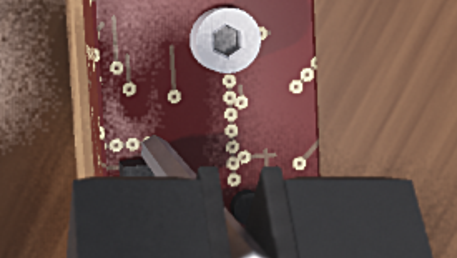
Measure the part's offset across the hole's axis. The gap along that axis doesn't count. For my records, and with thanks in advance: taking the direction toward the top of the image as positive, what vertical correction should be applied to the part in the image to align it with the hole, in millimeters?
+12.3 mm
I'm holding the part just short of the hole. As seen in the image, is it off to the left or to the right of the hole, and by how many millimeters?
To the left, 12.2 mm
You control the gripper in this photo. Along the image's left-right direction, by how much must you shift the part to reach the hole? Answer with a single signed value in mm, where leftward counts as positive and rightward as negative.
-12.2 mm
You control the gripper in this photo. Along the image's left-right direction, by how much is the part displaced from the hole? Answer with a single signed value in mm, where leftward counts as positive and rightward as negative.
+12.2 mm
